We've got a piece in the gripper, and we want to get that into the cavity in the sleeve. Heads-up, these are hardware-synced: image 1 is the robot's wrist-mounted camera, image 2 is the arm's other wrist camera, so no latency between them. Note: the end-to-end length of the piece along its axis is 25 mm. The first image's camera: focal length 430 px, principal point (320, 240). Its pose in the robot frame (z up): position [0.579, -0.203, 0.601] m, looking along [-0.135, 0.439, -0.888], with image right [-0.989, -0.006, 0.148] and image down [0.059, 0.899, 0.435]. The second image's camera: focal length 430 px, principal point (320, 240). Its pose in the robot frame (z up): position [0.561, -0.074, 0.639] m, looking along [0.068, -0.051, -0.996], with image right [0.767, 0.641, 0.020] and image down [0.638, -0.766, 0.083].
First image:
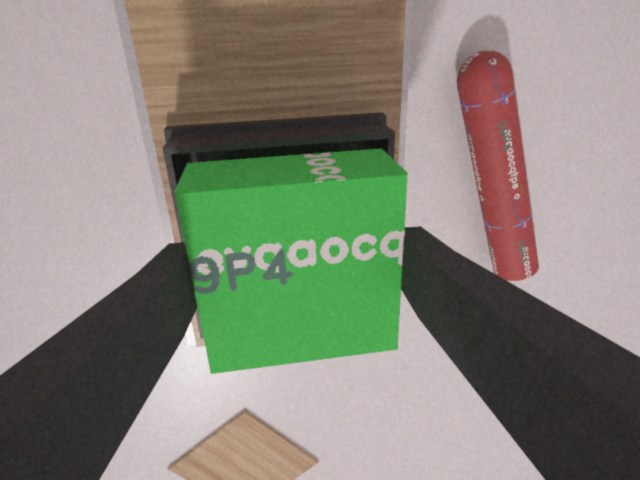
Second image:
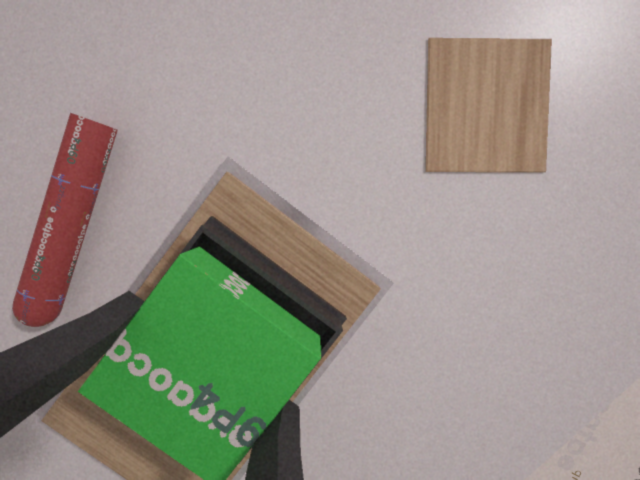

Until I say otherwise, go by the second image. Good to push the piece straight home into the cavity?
Yes. It's lined up and straight, so slide it straight in.
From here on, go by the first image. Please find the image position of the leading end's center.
(293, 241)
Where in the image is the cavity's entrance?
(290, 243)
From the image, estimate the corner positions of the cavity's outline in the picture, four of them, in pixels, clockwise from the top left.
(170, 154), (388, 138), (382, 312), (205, 333)
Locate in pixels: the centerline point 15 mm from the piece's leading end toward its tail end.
(297, 264)
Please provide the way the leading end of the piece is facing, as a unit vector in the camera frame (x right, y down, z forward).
[-0.15, -0.44, 0.89]
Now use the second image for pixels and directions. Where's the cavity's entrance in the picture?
(220, 347)
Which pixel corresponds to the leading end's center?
(216, 349)
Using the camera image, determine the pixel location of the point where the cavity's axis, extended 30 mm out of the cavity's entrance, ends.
(201, 378)
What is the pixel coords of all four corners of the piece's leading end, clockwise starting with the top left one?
(199, 246), (319, 335), (231, 448), (112, 364)
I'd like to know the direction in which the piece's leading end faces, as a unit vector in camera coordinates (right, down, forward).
[-0.02, -0.08, 1.00]
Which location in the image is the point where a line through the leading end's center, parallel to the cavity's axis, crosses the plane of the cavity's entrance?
(216, 348)
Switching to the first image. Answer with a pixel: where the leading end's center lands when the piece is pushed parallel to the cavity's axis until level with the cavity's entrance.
(292, 239)
